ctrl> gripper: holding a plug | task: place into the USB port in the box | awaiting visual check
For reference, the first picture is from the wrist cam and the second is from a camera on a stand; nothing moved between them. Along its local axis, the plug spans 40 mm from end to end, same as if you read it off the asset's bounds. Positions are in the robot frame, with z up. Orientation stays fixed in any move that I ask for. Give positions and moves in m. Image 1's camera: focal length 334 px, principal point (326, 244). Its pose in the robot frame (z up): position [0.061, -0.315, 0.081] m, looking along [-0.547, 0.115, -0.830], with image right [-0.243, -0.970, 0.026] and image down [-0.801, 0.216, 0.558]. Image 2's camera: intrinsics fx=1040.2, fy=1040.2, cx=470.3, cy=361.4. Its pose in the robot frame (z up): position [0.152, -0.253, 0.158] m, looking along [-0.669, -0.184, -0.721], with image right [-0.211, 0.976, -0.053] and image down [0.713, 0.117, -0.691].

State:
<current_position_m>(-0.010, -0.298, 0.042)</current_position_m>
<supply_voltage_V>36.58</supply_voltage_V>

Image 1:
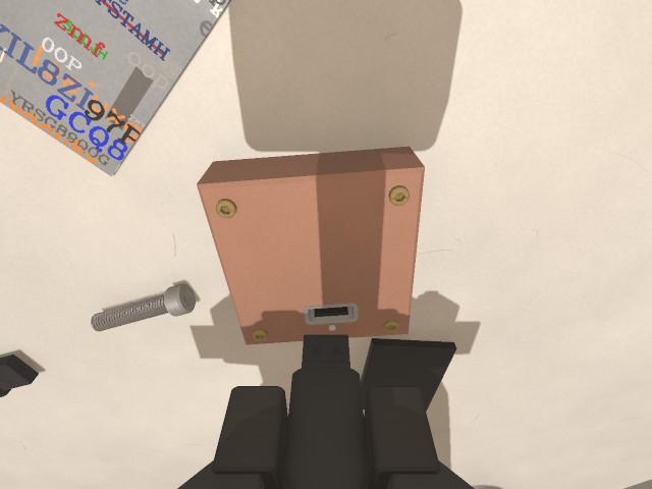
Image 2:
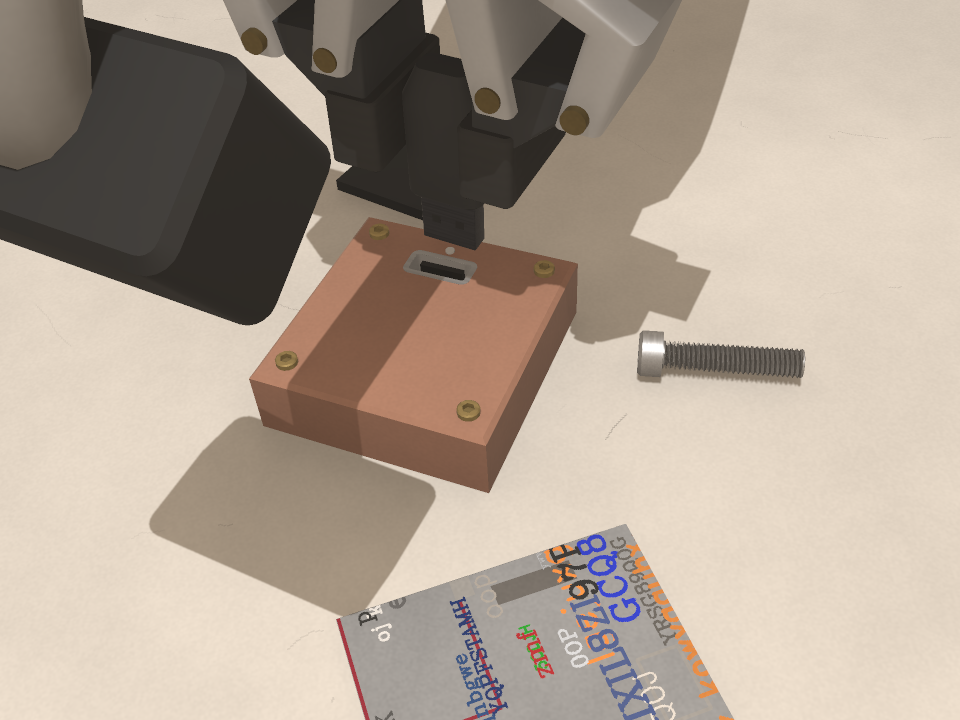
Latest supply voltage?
36.58 V
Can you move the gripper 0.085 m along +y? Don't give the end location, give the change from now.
(0.000, 0.085, 0.000)
